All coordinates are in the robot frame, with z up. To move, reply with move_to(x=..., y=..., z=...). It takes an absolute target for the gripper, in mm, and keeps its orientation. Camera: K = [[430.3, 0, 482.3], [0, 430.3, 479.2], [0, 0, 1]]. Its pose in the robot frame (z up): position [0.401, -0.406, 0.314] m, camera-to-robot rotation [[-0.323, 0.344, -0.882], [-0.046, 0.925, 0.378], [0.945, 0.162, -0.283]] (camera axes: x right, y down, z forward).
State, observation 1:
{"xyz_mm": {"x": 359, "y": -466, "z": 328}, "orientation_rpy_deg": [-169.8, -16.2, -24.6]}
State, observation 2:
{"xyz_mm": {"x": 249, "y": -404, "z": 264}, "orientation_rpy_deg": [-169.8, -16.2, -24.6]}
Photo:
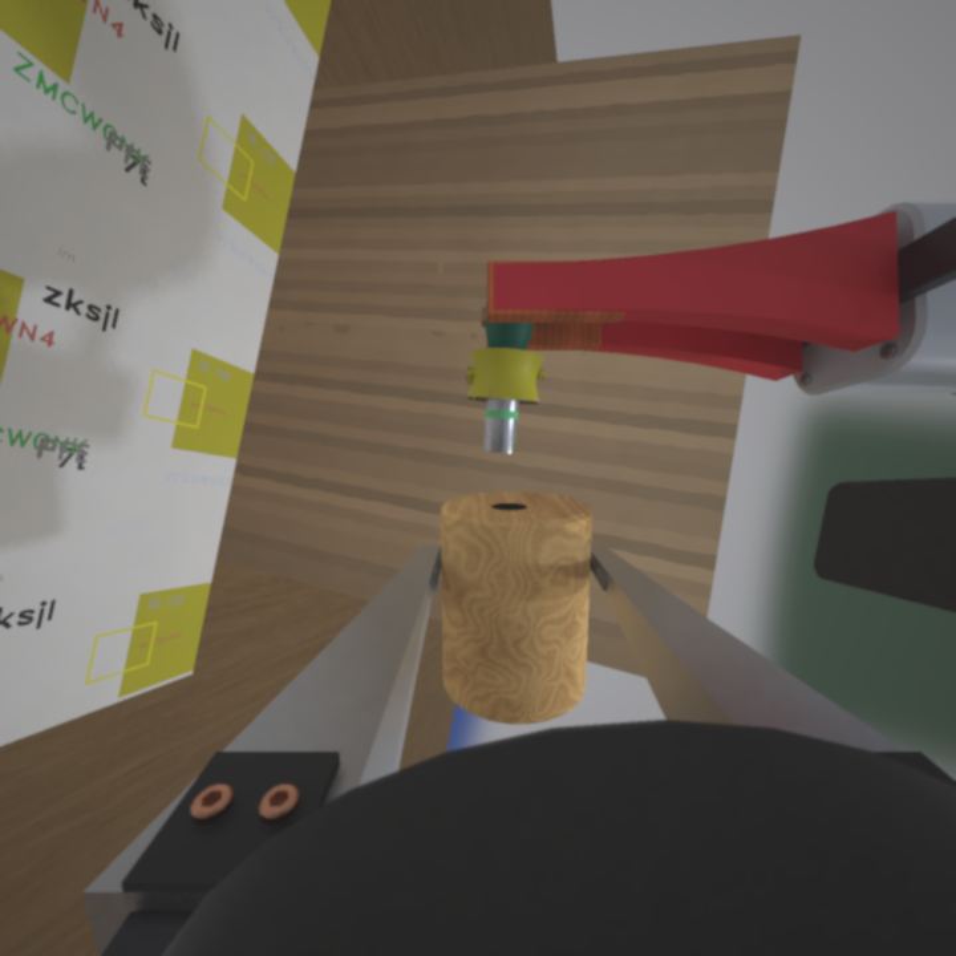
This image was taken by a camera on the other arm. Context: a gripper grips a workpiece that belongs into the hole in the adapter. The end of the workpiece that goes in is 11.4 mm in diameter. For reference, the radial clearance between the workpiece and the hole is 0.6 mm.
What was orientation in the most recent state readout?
[-169.8, -16.2, -24.6]
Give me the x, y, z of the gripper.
{"x": 249, "y": -404, "z": 264}
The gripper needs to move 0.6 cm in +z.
move_to(x=249, y=-404, z=270)
